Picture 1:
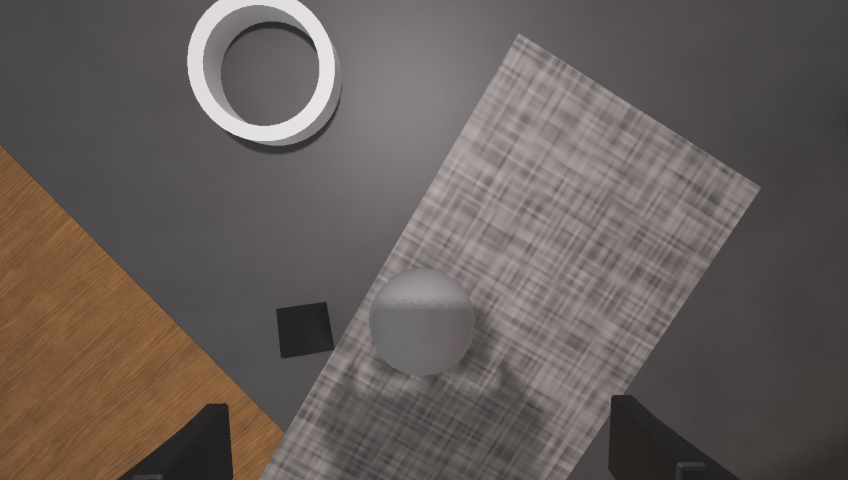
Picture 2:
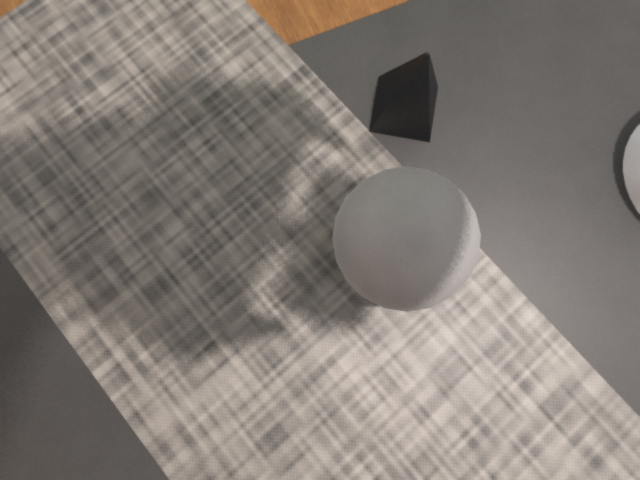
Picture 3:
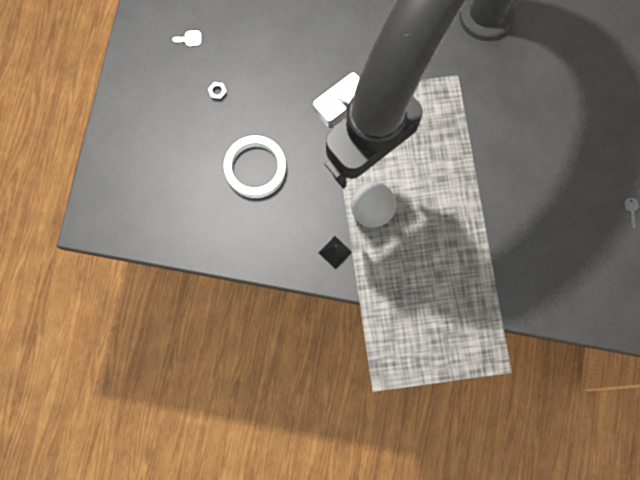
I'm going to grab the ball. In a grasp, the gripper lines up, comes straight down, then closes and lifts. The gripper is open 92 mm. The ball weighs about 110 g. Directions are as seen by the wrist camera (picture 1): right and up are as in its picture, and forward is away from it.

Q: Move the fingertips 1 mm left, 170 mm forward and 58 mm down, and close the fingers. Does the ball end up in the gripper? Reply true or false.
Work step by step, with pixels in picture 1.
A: Open fingertips: [353, 398] and [490, 396]
Their height above the table: 43 mm
Way in: clear.
Between the pads: nothing. They close 8 mm to the side of it.
Answer: false

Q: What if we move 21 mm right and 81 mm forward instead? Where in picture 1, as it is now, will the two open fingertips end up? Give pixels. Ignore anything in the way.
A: [365, 349] and [571, 345]

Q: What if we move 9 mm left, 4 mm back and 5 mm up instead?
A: [184, 425] and [576, 416]

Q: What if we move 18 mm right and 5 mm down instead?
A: [304, 460] and [680, 451]

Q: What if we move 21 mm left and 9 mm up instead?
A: [147, 405] and [525, 397]

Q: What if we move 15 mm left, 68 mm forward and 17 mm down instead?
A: [275, 398] and [497, 394]

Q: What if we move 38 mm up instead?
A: [231, 285] and [608, 278]

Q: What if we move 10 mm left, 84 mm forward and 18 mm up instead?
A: [299, 307] and [501, 303]
